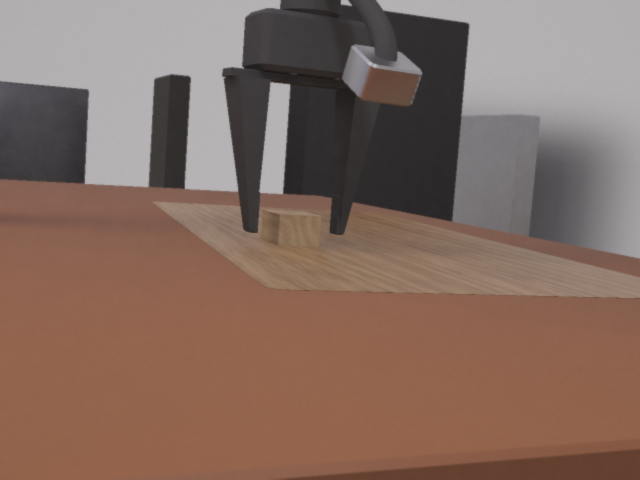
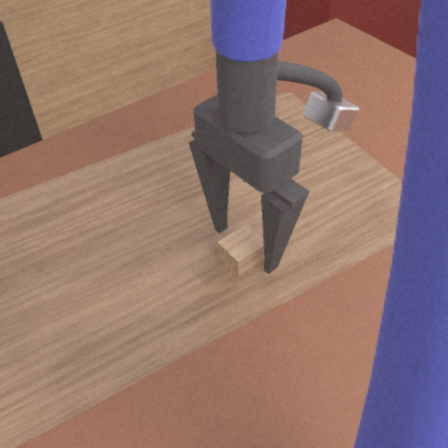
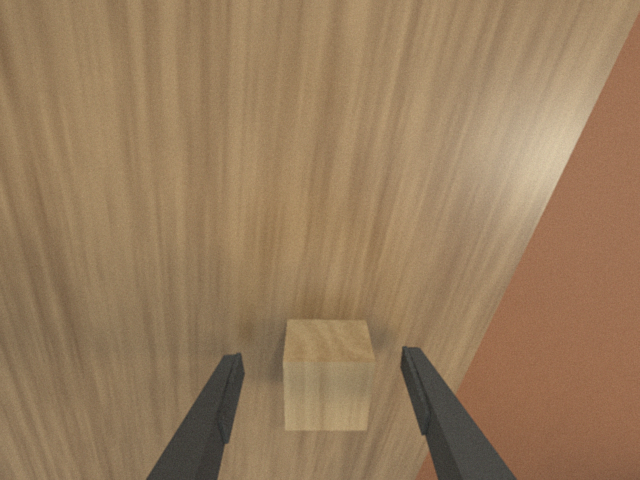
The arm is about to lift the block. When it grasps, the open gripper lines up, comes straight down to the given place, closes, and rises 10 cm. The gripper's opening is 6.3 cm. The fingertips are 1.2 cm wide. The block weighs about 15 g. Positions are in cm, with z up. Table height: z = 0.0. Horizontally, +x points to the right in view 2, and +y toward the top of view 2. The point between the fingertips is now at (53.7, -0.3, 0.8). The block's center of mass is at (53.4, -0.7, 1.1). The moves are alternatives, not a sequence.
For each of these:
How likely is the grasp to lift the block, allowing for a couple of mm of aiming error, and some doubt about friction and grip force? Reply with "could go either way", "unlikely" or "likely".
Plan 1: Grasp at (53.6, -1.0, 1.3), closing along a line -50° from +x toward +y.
likely
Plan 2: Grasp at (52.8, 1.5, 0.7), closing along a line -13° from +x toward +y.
unlikely
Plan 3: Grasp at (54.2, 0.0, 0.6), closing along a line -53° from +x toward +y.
likely
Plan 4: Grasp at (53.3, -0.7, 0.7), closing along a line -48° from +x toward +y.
likely
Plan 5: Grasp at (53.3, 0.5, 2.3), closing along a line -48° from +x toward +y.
could go either way
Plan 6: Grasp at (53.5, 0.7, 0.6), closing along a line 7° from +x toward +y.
unlikely
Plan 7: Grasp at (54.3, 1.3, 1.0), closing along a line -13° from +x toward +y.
unlikely
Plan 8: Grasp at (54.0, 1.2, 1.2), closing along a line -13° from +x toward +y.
unlikely
